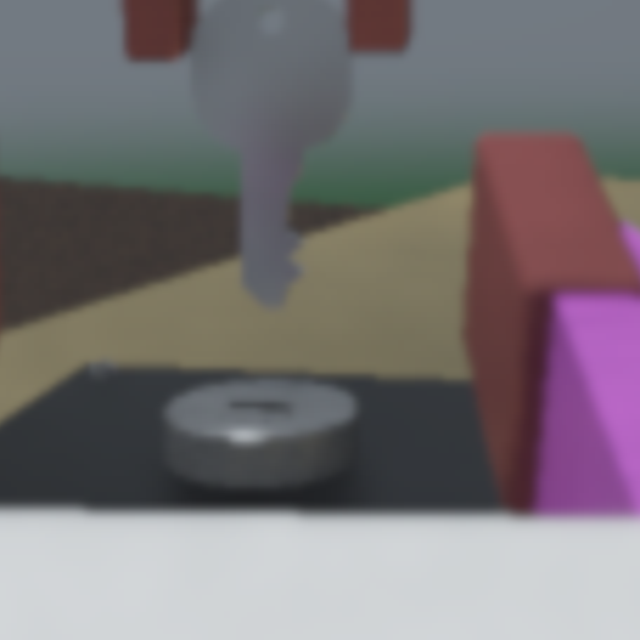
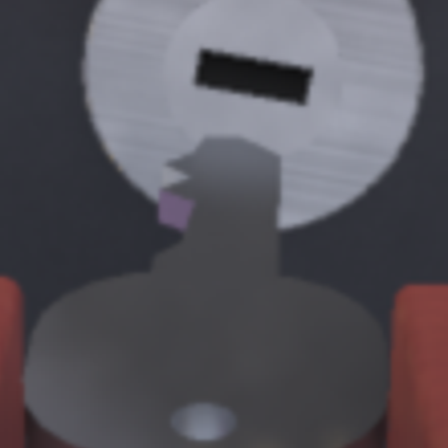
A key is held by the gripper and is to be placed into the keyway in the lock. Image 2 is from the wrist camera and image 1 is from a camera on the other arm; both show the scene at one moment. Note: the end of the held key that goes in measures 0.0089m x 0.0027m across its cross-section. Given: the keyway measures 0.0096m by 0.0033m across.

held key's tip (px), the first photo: (274, 306)
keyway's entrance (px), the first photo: (260, 406)
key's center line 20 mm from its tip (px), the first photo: (273, 166)
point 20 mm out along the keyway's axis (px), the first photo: (255, 269)
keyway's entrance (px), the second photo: (253, 77)
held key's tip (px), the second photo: (222, 151)
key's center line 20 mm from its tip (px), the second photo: (214, 280)
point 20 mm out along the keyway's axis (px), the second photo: (253, 162)
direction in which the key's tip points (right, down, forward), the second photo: [0.02, -0.53, 0.85]
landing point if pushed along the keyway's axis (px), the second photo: (224, 90)
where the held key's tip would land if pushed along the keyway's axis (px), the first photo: (278, 403)

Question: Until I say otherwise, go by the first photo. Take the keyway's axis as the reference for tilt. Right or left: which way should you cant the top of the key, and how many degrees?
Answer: Left, 2 degrees

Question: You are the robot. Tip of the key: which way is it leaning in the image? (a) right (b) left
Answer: b

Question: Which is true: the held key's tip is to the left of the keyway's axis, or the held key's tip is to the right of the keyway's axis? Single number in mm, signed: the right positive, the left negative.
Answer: 2.5

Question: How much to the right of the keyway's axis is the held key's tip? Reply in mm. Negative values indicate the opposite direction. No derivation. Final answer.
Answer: 2.5

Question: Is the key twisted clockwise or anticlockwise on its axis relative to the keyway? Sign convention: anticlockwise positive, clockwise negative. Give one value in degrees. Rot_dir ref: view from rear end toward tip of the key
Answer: 9

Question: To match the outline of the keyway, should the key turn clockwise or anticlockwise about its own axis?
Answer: clockwise

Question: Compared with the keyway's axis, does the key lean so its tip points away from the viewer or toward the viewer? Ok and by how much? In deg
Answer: 6 degrees toward

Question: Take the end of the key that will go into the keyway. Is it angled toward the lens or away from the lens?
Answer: Toward the lens

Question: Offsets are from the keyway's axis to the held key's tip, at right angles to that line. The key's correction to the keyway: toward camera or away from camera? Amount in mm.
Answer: Toward camera, 0.9 mm.

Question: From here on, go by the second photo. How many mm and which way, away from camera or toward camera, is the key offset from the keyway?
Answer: 1.2 mm away from the camera.
